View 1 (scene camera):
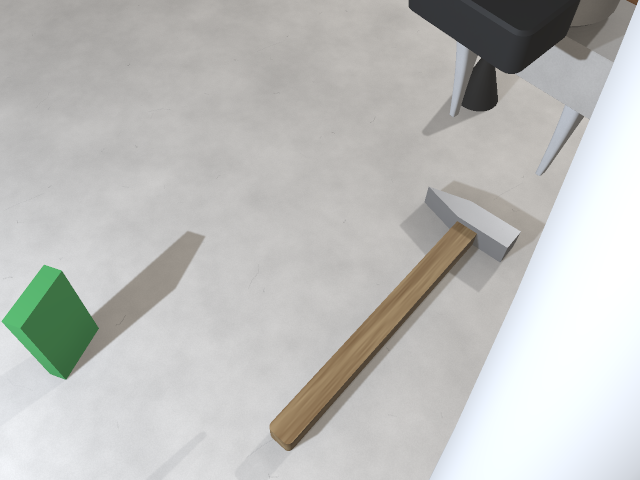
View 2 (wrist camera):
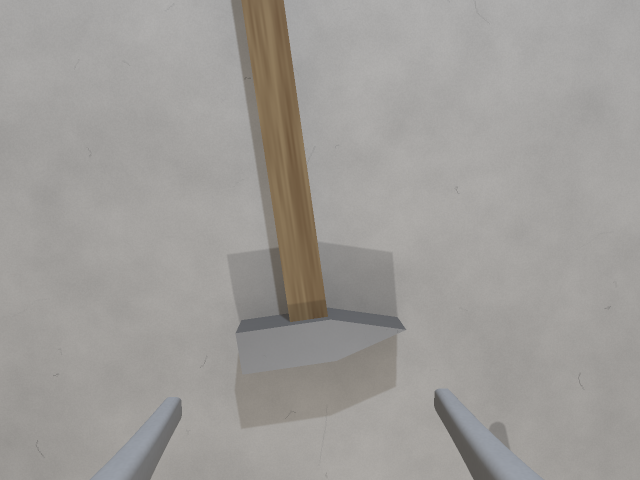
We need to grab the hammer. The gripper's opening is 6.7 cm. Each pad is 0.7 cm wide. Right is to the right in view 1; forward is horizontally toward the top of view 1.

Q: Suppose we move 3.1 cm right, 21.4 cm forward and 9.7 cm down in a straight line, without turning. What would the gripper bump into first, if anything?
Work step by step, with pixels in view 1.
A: Path of the gripper's tip: (495, 142) to (463, 59)
Height above the table: 11.8 cm to 2.1 cm
After 21.9 cm, a finger hits the cone at (493, 79).
Answer: The cone
